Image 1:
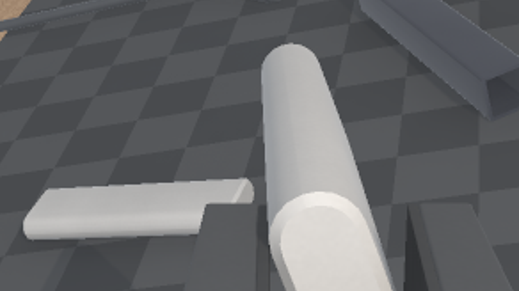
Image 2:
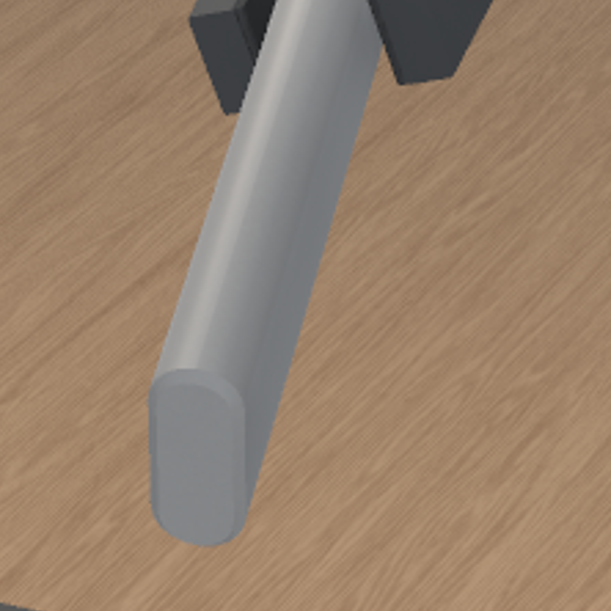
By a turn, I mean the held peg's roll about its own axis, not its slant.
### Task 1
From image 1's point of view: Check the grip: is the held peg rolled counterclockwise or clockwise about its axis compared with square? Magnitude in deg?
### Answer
21° counterclockwise
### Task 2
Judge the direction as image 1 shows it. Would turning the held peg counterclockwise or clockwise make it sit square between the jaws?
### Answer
Clockwise
